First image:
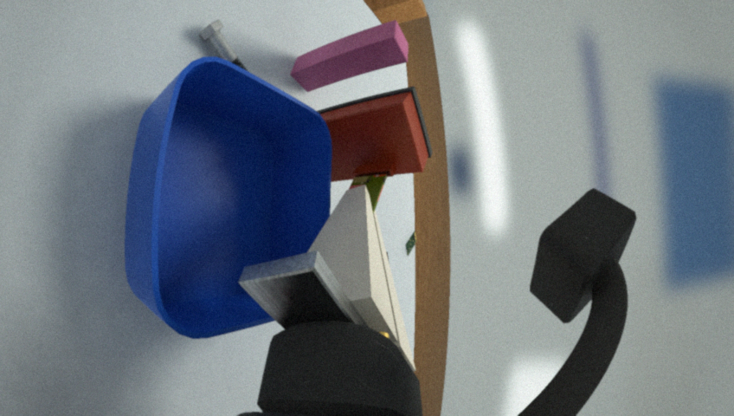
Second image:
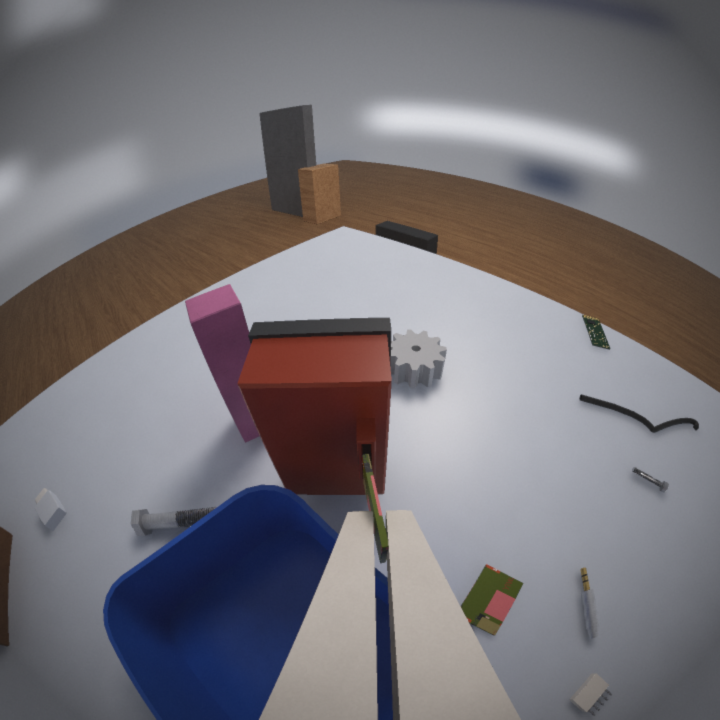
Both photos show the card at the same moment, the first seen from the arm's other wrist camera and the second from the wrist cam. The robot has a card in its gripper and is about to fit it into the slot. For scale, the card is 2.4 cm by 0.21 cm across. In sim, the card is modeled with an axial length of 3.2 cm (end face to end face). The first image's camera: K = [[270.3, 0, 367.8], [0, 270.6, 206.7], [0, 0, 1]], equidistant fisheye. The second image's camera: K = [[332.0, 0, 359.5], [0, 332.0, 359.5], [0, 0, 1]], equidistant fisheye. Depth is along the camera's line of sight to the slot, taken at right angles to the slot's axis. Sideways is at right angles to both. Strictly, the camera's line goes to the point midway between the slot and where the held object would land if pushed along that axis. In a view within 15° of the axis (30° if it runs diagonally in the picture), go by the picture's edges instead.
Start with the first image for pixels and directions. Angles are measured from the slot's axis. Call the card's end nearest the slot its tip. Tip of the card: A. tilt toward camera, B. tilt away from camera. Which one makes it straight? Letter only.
B

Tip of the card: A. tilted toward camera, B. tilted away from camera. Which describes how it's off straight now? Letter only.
A

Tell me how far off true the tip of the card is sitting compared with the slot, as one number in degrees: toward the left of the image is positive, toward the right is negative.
6°

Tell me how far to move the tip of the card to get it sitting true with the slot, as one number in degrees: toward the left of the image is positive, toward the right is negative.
-6°
